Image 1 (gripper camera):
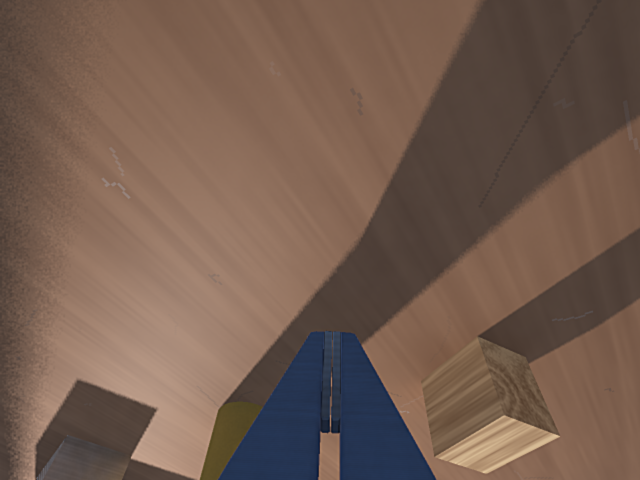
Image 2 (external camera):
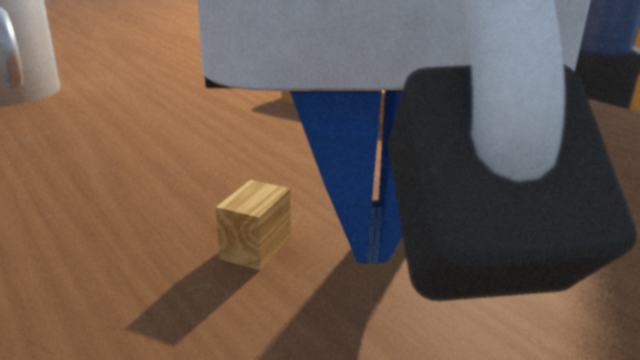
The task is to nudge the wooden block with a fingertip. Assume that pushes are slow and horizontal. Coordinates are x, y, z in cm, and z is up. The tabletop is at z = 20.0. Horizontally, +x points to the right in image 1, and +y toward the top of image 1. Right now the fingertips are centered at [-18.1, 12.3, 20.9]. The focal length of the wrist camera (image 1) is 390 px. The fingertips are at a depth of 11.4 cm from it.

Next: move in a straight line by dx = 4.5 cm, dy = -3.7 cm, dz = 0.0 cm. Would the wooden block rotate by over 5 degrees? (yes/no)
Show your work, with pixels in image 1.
The push goes from [332, 338] to [460, 411].
In image 1, it goes mostly right.
The center of mass is at [481, 405]. Projected to the push's height, it's at [478, 393].
The push's line passes below the center of mass.
Pushing right, below the center of mass, turns it counterclockwise.
Answer: yes

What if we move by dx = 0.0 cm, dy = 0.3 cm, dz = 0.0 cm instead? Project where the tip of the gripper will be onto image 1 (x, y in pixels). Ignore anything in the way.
[332, 331]

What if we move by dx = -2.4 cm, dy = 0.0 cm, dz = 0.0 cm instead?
[251, 335]

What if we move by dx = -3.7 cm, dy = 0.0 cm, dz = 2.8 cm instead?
[174, 425]

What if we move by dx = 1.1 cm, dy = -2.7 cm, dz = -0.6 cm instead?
[364, 375]

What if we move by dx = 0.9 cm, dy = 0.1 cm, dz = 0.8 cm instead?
[364, 360]
